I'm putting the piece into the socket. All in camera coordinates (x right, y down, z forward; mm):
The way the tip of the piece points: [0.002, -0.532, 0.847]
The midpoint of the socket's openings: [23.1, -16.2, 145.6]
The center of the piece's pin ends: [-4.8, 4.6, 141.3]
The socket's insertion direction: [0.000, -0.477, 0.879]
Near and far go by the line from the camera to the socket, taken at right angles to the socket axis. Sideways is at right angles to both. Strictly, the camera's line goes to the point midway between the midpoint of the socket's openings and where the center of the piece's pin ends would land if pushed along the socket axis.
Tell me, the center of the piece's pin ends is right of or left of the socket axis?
Left
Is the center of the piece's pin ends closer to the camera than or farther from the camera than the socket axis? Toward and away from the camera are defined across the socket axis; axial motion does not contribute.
Farther
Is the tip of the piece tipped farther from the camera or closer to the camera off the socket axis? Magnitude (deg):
4° closer
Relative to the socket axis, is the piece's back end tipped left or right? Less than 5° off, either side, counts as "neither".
neither
